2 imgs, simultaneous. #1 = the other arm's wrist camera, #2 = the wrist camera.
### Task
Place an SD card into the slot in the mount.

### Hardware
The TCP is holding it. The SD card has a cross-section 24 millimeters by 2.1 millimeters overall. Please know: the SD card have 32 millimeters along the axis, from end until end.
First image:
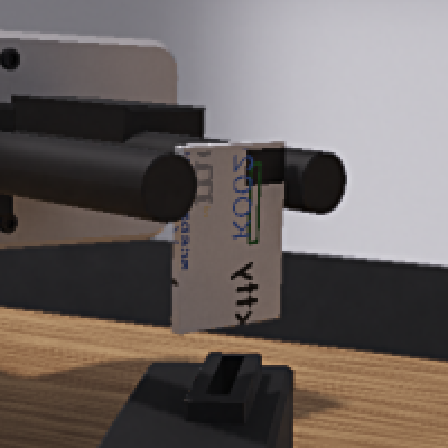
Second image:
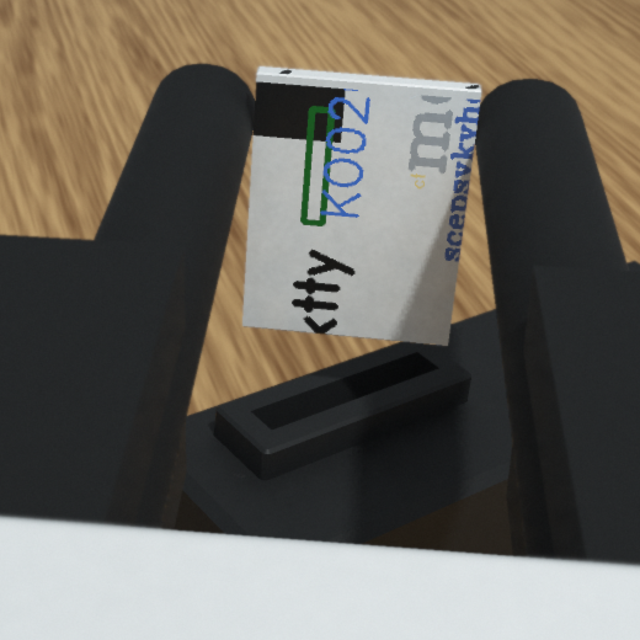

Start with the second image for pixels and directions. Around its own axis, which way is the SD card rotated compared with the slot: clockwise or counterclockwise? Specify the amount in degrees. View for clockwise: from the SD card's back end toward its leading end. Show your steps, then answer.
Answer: Across its leading end, its midline runs from [243, 322] to [447, 342]
Matched to the slot, that would run from [262, 361] to [421, 305]
So it's rolled about 41° clockwise
Answer: Clockwise, 41 degrees
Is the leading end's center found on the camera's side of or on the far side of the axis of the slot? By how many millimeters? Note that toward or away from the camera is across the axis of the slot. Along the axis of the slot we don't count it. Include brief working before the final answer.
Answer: The second image: leading end at [344, 332], slot at [348, 389]
The first image: leading end at [227, 325], slot at [225, 374]
Let g be the gap along the axis, d the offset away from the second image's camera, and s the offset to the right in the second image
s ≈ -1.3 mm
In the second image it looks 6.4 mm out along the axis: 0.83 g + 0.56 d = 6.4
In the first image it looks 8.8 mm out along the axis: 0.96 g - 0.2 d - 0.17 s = 8.8
Solving: g = 8.6 mm, d = -1.4 mm
Answer: Camera's side, 1.4 mm
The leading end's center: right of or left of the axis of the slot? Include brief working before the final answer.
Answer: Leading end at [344, 332], slot at [348, 389]
Gap along the axis ≈ 8.6 mm
Pushed straight in, it lands at [336, 393]
Its miss has a component of 10.7 px left
Scale that way ≈ 8.35 px/mm
Offset = 10.7 / 8.35 = 1.3 mm
Answer: Left
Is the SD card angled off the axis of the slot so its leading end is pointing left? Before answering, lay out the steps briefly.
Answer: Leading end at [344, 332]
30 mm back along its center line: [367, 95]
If it were straight, that would be at [375, 96]
The difference has a component of 8.1 px left
At about 9.31 px/mm, that's 8.1 / 9.31 = 0.9 mm
Its back end leans asin(0.9 / 30) = 2° that way, so its leading end points right
Answer: No
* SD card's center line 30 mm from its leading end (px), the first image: [232, 154]
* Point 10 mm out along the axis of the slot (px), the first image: [225, 319]
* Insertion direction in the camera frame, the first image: [0.00, 0.96, 0.27]
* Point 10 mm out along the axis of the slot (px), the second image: [357, 318]
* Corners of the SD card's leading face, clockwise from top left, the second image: [243, 318], [447, 337], [447, 346], [242, 327]
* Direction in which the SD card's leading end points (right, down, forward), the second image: [-0.05, 0.90, 0.43]
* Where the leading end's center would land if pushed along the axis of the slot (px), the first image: [226, 372]
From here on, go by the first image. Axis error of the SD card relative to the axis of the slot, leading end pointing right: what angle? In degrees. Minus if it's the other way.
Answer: -1
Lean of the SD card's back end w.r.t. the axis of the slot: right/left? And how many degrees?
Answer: Right, 1 degree
